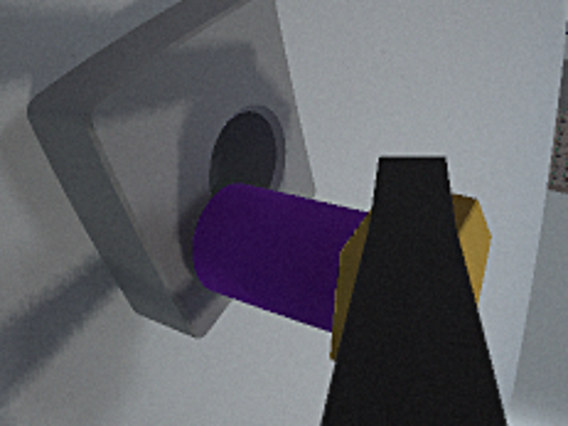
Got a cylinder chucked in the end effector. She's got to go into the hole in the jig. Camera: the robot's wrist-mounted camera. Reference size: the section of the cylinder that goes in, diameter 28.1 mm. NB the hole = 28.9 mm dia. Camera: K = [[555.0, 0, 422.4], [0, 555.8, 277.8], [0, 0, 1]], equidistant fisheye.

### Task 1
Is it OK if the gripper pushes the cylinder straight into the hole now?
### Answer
No. Move the cylinder 19.3 mm toward the top of the picture and 7.5 mm further from the camera. Then push it straight in.
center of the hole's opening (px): (250,165)
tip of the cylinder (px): (224,236)
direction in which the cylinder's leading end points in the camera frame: [-0.92, -0.25, 0.29]
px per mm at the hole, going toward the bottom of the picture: 3.8
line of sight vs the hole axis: 53°
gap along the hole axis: 2.7 mm
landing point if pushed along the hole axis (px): (216,234)
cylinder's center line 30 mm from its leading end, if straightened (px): (324,263)
